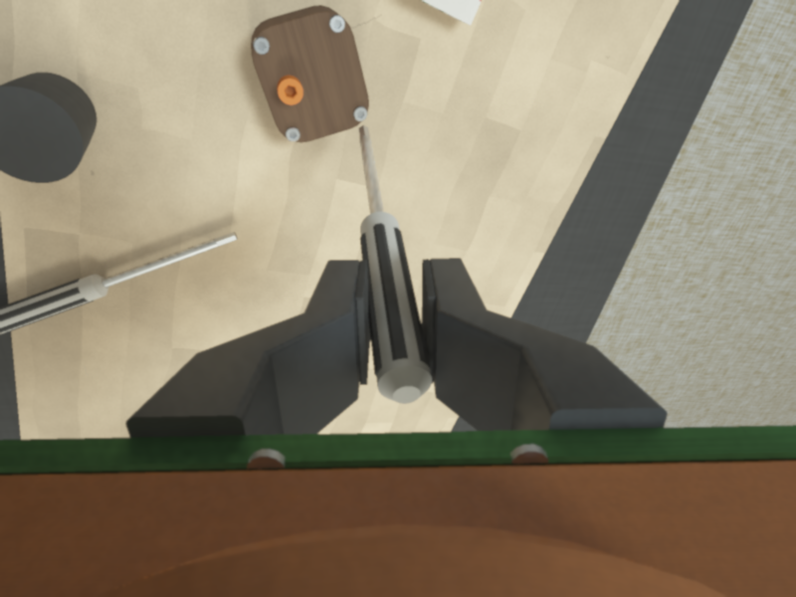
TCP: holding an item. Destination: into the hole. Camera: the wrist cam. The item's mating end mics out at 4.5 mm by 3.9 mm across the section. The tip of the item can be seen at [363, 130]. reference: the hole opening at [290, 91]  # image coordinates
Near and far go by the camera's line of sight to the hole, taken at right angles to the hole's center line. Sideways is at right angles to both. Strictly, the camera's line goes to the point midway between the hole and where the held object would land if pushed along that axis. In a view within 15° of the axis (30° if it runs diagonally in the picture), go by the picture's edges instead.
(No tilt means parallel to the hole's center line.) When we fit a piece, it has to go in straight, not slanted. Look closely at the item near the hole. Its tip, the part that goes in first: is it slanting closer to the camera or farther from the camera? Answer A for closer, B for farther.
A
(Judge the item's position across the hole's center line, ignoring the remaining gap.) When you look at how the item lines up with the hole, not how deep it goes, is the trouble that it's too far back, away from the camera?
Yes
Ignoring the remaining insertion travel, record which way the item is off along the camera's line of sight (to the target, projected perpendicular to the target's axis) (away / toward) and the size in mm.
Away, 22.6 mm
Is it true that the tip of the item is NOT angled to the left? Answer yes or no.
yes
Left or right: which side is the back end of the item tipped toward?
Left
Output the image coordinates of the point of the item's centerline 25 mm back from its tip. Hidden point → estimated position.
[368, 157]
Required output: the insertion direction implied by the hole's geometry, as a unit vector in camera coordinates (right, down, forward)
[-0.24, -0.57, 0.79]
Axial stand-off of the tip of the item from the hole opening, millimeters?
Hard to tell when looking along the axis: about 8 to 31 mm. A look from the side would settle it.
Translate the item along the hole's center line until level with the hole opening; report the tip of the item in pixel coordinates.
[358, 121]
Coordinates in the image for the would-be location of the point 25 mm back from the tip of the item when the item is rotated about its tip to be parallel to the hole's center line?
[376, 150]
